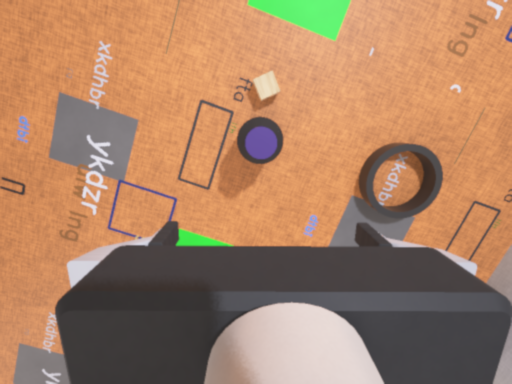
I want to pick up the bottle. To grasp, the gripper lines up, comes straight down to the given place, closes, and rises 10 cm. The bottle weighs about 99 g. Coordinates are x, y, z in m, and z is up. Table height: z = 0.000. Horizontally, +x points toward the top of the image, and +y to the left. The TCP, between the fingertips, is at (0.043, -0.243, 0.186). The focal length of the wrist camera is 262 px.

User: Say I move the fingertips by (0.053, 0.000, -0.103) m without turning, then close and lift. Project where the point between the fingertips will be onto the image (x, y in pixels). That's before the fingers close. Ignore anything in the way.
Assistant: (261, 134)

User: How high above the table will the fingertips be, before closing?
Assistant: 0.083 m

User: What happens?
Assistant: It's held firmly, and lifts cleanly.

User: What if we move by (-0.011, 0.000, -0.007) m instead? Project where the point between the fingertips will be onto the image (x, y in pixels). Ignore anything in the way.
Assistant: (266, 242)

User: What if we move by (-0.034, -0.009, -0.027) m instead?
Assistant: (277, 259)
